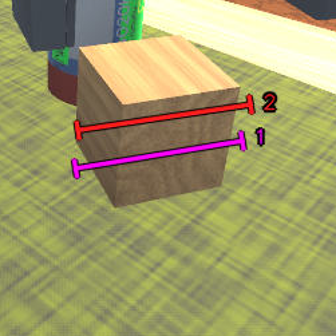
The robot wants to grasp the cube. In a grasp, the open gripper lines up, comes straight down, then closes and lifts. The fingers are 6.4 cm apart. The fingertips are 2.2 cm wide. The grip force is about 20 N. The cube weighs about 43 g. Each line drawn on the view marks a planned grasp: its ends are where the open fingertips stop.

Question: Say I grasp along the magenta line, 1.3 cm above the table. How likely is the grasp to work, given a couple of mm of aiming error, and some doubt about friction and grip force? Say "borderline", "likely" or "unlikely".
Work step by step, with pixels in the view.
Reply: Open fingertips: (75, 168) and (242, 140)
Way in: clear.
The fingers overlap it by 2.9 cm from their tips.
Width at the pads: 4.1 cm
Once gripped, the pads press on it head-on.
Weight: about 43 g
Center of mass: (149, 116), 1.5 cm horizontally from the middle of where it's gripped
The pads can hold that.
Answer: likely
